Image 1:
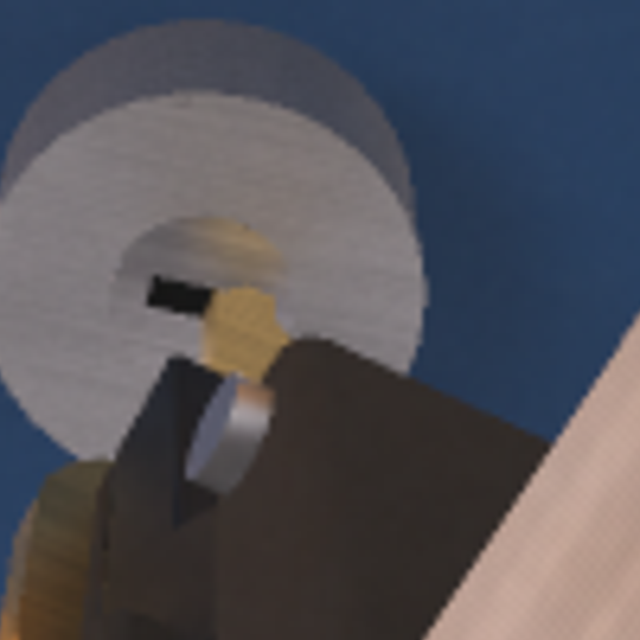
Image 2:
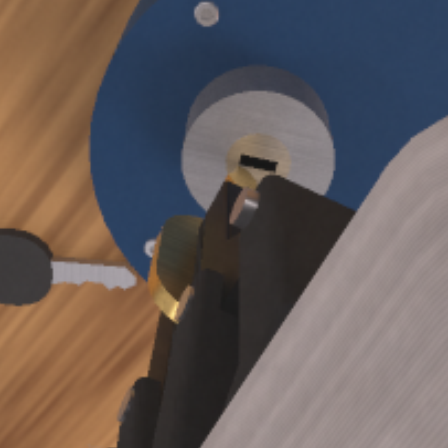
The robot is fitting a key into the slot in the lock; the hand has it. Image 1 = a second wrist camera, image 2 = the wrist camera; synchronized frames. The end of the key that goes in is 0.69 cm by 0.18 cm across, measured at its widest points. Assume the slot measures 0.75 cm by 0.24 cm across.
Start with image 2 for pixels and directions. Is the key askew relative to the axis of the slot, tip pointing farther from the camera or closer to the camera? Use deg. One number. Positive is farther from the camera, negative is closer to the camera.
2.0
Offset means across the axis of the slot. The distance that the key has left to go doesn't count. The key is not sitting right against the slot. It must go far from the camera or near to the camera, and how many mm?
Near to the camera, by 0.9 mm.
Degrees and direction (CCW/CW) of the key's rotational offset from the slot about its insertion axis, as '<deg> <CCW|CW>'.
13.2 CW
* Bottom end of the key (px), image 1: x=256, y=303
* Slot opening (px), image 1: x=202, y=302
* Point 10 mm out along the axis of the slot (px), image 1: x=199, y=371
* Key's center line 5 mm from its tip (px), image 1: x=255, y=339
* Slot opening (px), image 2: x=258, y=163
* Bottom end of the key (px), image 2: x=239, y=171
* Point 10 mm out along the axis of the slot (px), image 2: x=258, y=187
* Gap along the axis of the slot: 1.8 mm
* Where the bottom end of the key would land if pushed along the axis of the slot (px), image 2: x=239, y=167
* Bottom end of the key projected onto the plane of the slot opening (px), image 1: x=256, y=291
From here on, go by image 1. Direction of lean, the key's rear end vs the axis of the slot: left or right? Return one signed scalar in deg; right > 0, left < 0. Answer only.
-0.4
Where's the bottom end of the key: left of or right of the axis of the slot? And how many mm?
3.7 mm right
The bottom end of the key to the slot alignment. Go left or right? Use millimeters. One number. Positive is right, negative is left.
-3.7
